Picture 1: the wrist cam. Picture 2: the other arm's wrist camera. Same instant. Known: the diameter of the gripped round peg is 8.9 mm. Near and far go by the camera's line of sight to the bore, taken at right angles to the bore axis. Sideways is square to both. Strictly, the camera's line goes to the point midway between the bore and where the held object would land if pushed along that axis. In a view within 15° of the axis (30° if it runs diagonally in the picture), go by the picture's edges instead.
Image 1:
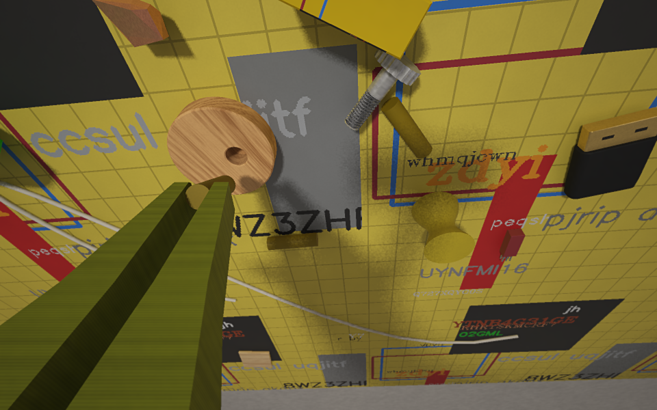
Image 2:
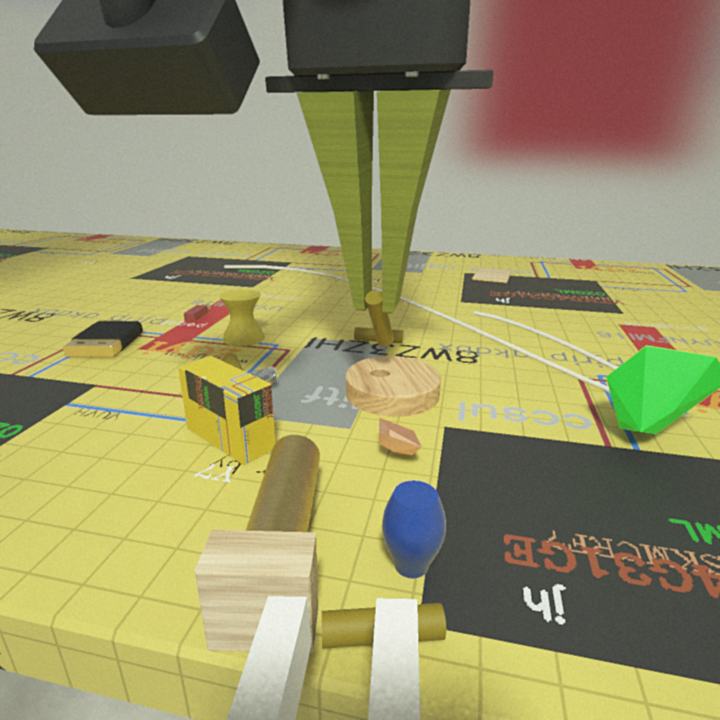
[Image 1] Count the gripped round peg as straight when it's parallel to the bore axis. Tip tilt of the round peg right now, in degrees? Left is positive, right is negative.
-12°

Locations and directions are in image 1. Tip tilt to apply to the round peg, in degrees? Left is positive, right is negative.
+12°

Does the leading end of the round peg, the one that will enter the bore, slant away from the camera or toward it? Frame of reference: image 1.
away

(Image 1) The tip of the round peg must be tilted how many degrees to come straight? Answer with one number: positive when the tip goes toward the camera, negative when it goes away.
+30°

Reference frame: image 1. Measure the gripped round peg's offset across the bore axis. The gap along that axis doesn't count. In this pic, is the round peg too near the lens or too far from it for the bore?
Too far

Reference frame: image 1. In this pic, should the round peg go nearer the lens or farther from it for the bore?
Nearer
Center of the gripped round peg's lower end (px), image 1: (225, 185)
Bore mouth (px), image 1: (236, 156)
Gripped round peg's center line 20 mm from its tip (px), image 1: (210, 191)
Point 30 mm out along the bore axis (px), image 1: (220, 198)
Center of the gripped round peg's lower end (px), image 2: (385, 339)
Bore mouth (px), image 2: (380, 372)
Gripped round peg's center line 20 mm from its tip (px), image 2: (378, 314)
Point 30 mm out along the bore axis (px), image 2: (381, 318)
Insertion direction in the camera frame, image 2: [-0.01, 0.92, 0.40]
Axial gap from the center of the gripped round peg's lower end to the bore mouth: 1.8 cm
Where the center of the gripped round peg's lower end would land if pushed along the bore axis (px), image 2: (384, 370)
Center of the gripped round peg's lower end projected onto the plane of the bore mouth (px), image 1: (234, 161)

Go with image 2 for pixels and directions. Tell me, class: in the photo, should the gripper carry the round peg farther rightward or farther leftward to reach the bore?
It should carry it farther leftward.

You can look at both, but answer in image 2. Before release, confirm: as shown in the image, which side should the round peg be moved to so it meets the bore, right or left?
Left
